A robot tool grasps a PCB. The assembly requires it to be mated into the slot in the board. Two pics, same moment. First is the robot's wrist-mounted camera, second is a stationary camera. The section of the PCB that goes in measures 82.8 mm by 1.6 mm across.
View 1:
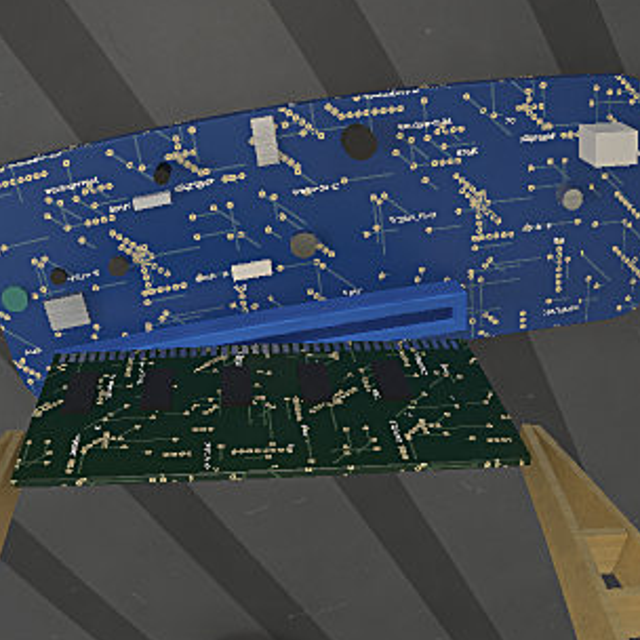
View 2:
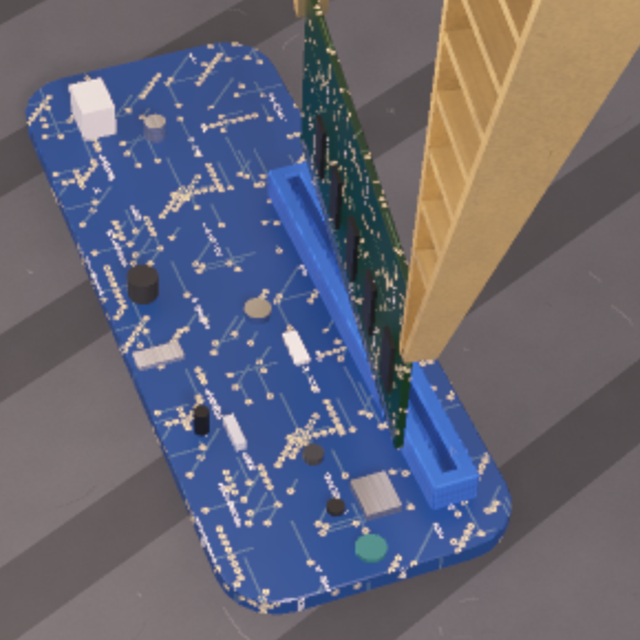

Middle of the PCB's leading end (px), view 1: (261, 347)
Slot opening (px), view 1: (259, 345)
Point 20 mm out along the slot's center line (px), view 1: (266, 396)
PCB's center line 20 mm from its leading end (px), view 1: (267, 401)
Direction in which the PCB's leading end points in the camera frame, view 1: [-0.07, -0.57, 0.82]
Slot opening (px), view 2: (367, 312)
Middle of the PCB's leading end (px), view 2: (348, 285)
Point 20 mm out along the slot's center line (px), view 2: (372, 242)
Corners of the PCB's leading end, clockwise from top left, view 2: (302, 149), (309, 148), (400, 440), (392, 441)
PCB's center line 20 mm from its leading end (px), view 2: (353, 213)
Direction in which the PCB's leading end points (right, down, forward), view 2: [-0.01, 0.63, 0.78]
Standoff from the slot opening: 8.7 mm
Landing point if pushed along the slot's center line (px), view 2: (346, 315)
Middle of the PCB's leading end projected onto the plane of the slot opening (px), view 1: (259, 327)

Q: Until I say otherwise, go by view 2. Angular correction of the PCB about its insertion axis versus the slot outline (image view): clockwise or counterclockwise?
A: counterclockwise

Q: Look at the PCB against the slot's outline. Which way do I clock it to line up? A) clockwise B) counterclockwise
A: B

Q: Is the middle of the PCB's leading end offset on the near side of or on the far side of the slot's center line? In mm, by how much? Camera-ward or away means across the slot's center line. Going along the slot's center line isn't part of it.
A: Near side, 1.2 mm

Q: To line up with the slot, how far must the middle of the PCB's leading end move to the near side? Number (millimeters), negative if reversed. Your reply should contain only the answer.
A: -1.2

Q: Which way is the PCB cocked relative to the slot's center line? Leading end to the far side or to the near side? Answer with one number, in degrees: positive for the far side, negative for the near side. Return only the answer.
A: 0

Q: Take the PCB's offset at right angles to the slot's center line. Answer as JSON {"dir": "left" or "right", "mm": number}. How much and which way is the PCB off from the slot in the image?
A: {"dir": "left", "mm": 4.1}

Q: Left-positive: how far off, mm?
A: 4.1 mm
